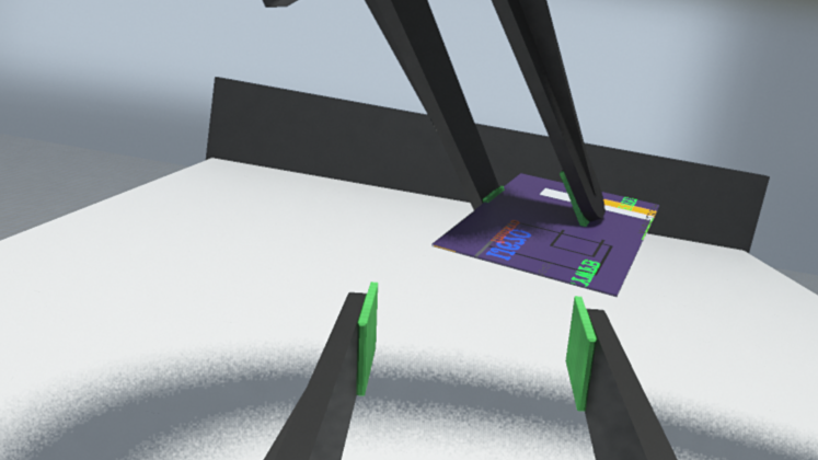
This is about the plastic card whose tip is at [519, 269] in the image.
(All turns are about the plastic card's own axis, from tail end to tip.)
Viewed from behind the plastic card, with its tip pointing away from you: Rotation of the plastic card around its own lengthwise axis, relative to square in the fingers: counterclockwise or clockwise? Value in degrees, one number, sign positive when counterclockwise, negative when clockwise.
32
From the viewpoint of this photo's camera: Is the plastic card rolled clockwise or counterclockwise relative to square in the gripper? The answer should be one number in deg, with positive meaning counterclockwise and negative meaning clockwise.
-32
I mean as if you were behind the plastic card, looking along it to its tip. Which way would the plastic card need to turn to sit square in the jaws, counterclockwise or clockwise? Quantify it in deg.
clockwise, 32 degrees
